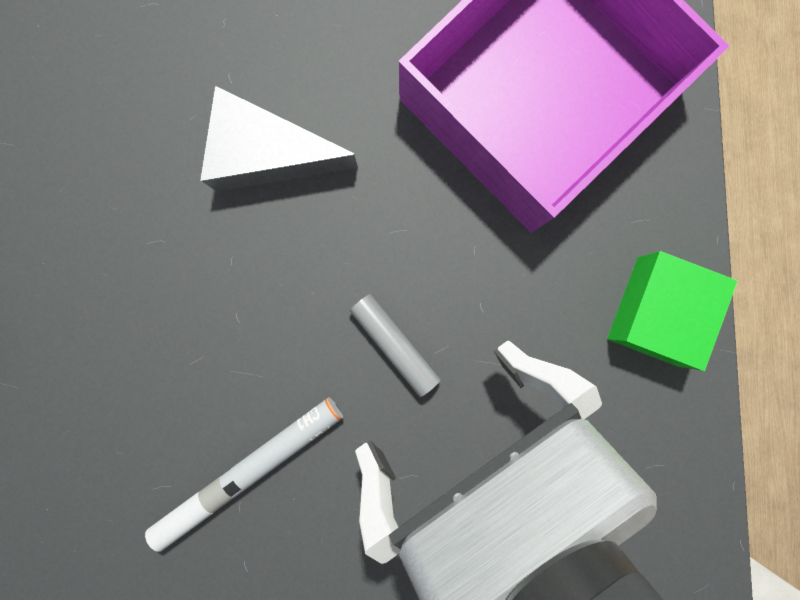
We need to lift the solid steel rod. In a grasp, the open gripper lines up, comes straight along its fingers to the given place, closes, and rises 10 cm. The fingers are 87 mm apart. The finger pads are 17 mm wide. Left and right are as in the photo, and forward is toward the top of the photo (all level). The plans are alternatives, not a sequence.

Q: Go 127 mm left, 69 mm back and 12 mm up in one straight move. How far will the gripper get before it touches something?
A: All the way

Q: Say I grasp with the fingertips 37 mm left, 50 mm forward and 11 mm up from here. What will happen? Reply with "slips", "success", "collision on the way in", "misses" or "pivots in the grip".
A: misses

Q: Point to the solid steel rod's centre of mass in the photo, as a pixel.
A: (394, 345)
